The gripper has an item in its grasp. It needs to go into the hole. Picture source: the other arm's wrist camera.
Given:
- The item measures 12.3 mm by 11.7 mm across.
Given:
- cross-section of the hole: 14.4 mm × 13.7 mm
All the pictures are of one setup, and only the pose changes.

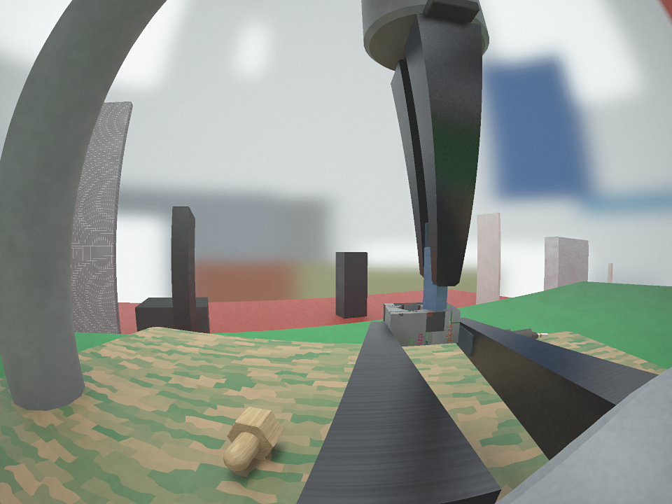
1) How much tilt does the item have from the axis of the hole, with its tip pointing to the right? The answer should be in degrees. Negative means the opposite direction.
0

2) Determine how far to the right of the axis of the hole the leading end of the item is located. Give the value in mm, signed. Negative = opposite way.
11.7

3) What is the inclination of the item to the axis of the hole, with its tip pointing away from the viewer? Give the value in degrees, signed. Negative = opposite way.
0
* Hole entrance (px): (411, 307)

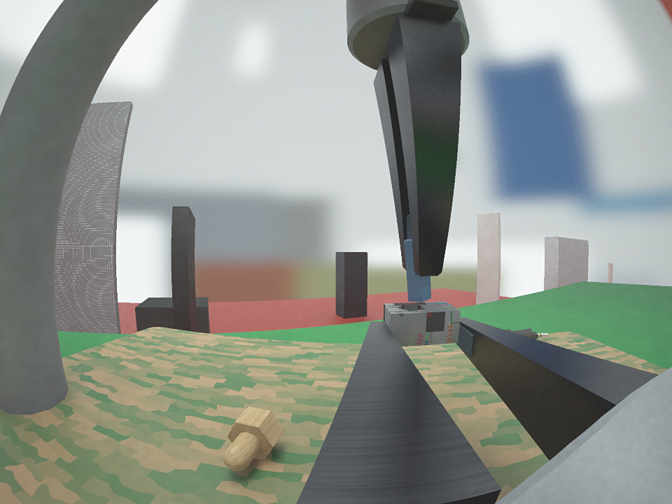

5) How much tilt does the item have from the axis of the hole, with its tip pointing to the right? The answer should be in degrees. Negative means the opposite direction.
5

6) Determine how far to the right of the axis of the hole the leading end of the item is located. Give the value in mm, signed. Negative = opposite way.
3.7

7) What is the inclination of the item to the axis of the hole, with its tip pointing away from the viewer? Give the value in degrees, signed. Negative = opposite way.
5
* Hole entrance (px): (411, 307)

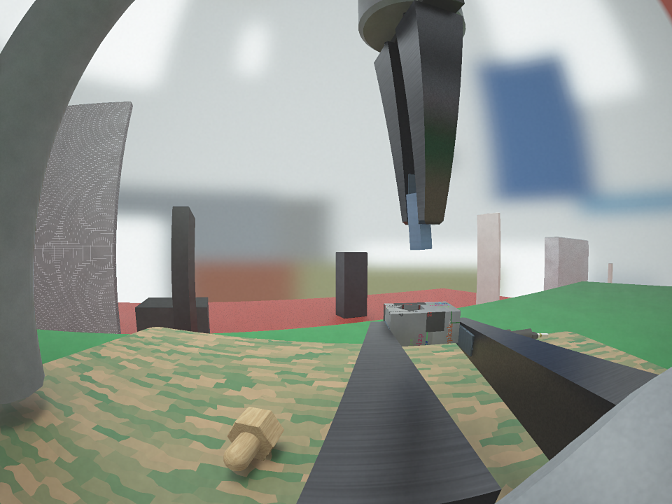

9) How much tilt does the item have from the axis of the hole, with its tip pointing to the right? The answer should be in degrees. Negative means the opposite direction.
4

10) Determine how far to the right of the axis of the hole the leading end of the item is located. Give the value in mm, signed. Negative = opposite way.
4.4
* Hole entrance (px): (411, 307)

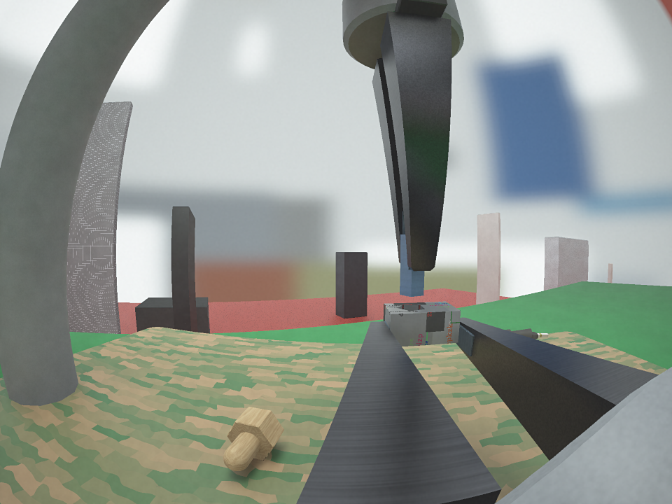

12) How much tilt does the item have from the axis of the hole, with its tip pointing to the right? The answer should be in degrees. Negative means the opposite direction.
0

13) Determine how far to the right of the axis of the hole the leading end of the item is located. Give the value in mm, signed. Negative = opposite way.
0.0

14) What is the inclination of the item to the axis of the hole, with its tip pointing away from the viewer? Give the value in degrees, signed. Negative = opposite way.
0
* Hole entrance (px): (411, 307)

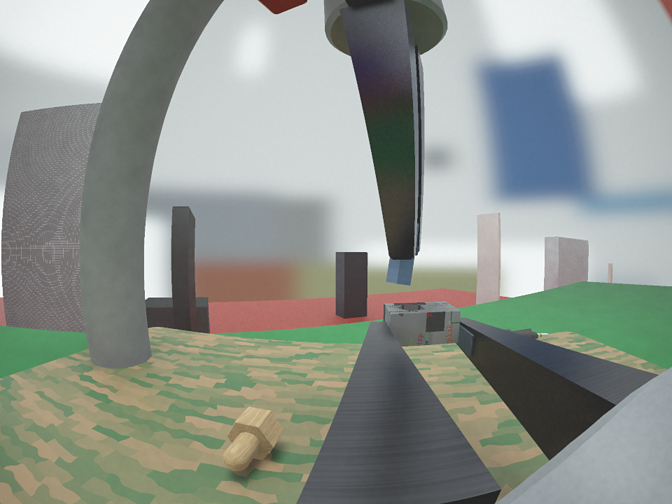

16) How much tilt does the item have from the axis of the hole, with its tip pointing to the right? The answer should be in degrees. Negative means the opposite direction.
-8

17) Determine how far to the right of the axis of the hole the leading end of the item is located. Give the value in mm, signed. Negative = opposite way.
-6.9

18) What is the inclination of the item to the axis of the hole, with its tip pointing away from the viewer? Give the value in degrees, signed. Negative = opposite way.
-7
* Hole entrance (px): (411, 307)

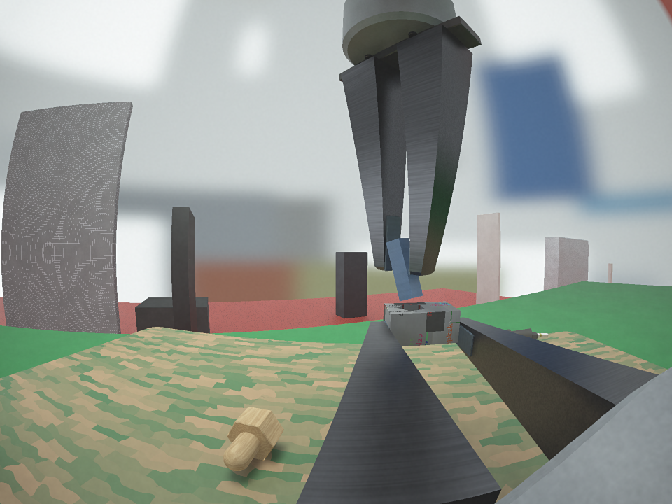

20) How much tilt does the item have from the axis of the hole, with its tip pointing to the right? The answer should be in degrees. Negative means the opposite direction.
15

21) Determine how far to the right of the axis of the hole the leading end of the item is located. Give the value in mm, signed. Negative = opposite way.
-0.5

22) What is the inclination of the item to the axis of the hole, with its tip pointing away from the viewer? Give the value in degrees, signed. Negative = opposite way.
-12
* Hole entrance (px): (411, 307)

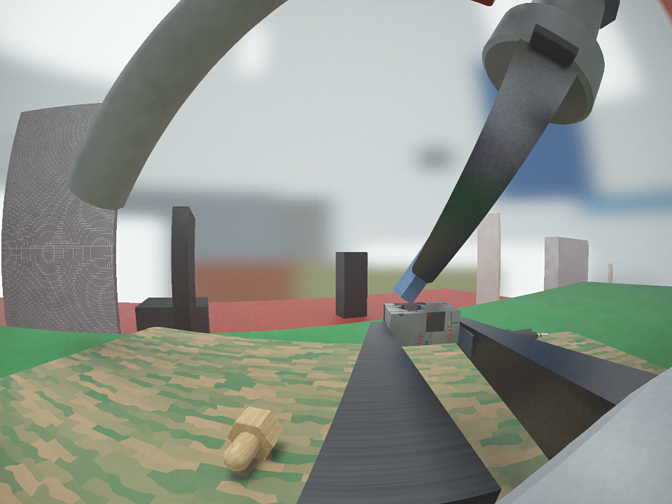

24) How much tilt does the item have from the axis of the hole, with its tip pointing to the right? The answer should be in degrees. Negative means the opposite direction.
-34

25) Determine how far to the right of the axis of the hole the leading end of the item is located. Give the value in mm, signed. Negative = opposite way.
-4.5
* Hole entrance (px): (411, 307)

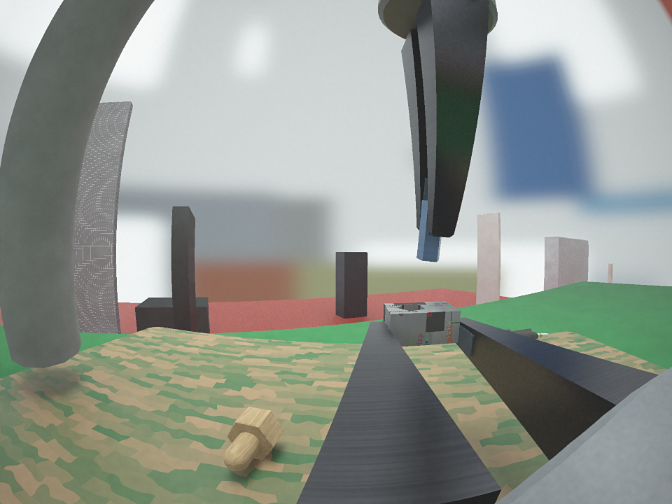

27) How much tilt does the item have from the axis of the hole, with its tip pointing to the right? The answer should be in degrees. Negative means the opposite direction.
-6

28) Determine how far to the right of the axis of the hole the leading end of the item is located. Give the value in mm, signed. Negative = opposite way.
8.0

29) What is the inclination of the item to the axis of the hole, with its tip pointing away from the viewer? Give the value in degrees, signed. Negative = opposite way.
5
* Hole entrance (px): (411, 307)
